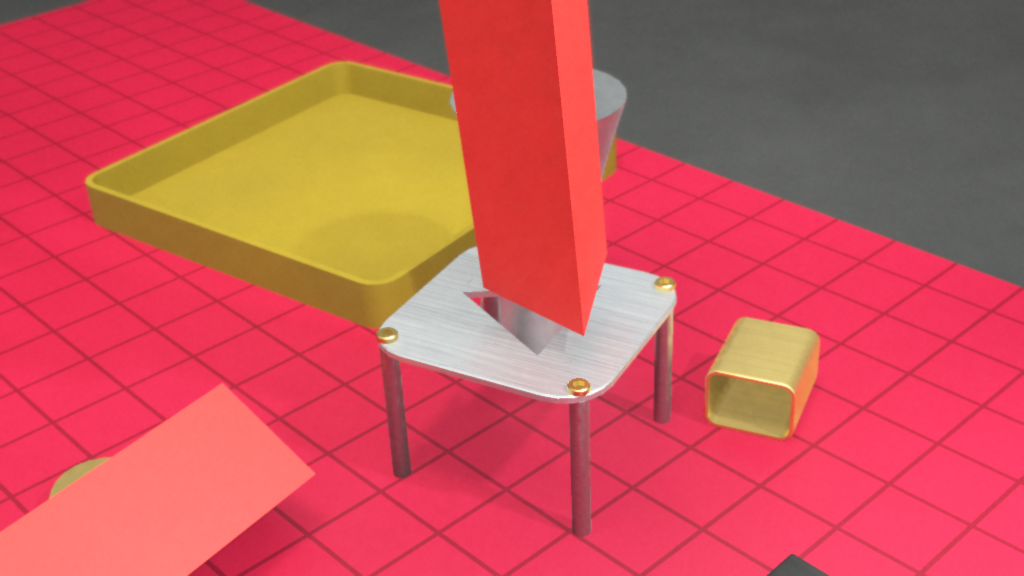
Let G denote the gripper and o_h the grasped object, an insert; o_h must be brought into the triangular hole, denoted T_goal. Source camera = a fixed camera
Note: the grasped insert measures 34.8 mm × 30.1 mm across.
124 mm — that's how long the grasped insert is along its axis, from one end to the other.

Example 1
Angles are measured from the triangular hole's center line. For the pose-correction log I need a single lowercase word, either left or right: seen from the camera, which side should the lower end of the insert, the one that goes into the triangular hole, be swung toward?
left

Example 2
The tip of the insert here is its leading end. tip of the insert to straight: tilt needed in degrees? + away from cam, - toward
-6.6°

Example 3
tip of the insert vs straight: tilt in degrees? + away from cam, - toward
+6.6°

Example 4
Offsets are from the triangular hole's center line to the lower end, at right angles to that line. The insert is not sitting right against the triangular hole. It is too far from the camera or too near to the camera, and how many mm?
Too near to the camera, by 5.0 mm.

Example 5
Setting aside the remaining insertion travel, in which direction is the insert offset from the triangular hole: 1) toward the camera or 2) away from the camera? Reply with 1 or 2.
1

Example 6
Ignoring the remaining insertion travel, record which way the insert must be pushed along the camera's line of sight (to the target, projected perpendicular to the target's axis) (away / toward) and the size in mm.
Away, 5.0 mm

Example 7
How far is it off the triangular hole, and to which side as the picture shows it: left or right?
6.5 mm to the right

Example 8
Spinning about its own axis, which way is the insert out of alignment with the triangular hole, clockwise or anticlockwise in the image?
It's out anticlockwise.
